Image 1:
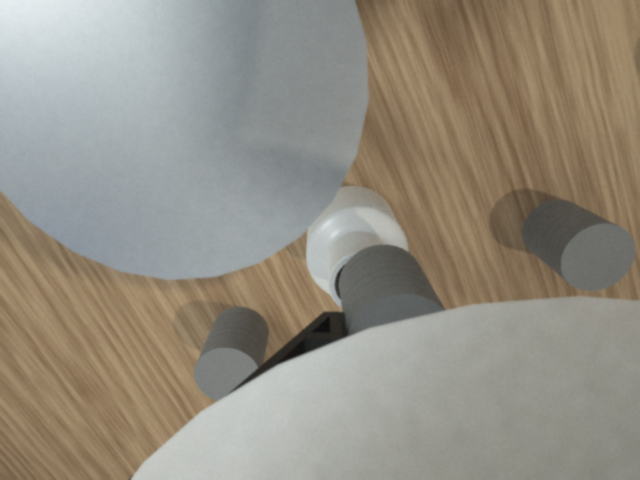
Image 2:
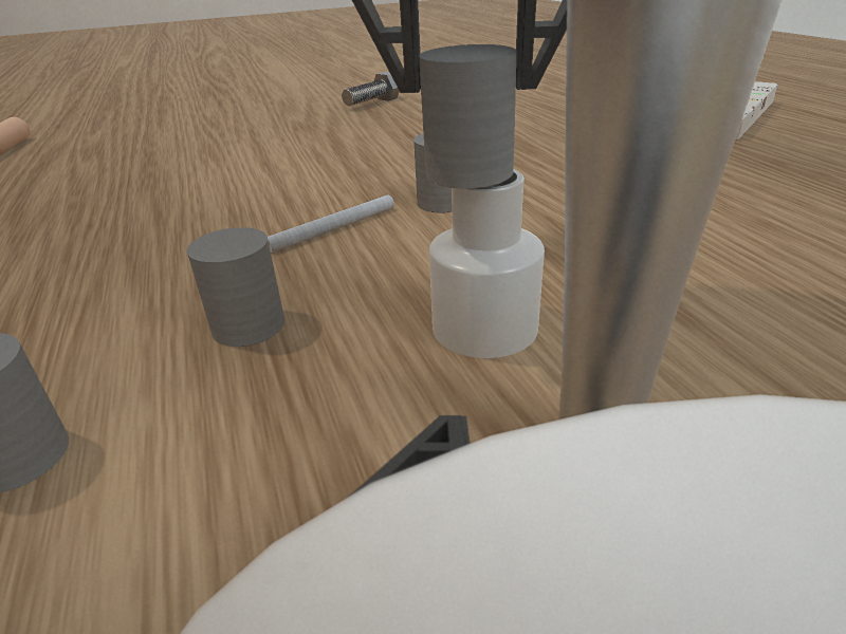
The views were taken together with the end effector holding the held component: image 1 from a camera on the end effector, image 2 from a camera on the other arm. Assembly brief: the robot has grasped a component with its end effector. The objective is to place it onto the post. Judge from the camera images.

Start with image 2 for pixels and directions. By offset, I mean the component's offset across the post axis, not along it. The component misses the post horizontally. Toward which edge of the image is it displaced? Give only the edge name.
left

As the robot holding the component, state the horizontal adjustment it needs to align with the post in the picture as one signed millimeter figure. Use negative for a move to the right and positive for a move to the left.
-4.9 mm

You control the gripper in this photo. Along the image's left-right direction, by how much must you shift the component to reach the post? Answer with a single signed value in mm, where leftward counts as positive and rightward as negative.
-4.9 mm

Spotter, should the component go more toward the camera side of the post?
No

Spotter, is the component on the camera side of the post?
Yes

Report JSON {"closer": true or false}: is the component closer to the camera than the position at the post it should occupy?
{"closer": true}
